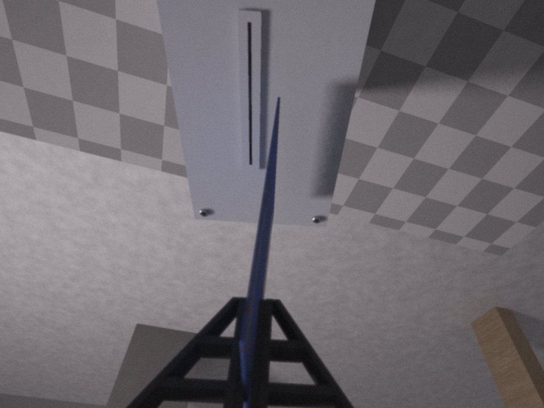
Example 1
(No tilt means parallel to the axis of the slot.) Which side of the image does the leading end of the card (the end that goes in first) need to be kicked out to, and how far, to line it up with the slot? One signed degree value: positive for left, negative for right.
2°
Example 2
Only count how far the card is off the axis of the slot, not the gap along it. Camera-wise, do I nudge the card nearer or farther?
nearer
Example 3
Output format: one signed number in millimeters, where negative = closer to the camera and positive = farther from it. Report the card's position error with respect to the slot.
19.0
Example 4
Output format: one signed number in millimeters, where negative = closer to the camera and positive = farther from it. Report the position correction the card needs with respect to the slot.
-19.0
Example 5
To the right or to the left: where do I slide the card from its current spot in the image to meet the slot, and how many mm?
To the left, 12.5 mm
